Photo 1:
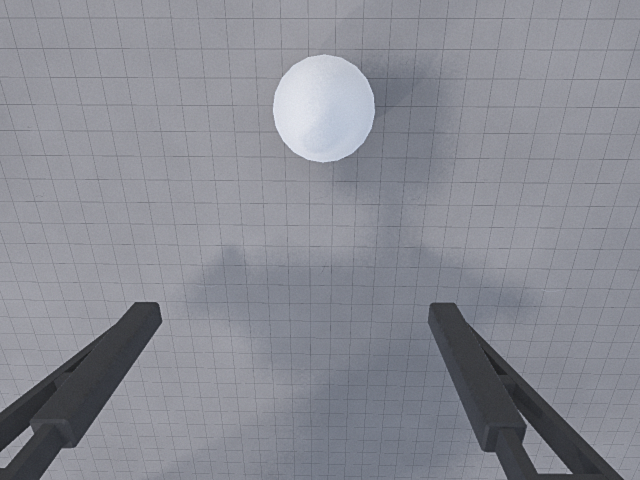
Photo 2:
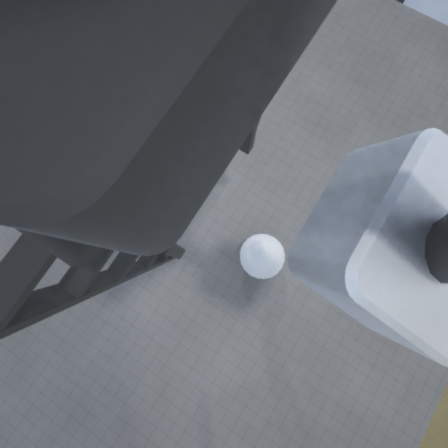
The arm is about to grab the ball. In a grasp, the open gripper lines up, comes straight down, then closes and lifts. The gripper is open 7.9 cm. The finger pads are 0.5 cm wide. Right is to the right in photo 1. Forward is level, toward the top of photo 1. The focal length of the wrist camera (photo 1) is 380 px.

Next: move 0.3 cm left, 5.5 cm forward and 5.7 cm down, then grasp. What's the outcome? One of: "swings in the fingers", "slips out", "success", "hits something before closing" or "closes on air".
success

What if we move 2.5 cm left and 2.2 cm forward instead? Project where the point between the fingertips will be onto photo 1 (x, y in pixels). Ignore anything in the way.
(201, 243)

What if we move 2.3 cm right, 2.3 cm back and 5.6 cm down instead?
(355, 288)

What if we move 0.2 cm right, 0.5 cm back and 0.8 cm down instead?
(301, 311)

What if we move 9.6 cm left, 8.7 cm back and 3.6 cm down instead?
(102, 425)

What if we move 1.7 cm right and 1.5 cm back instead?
(350, 355)

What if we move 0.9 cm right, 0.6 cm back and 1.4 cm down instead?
(324, 304)

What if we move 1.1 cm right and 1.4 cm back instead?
(329, 351)

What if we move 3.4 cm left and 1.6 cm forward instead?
(170, 263)
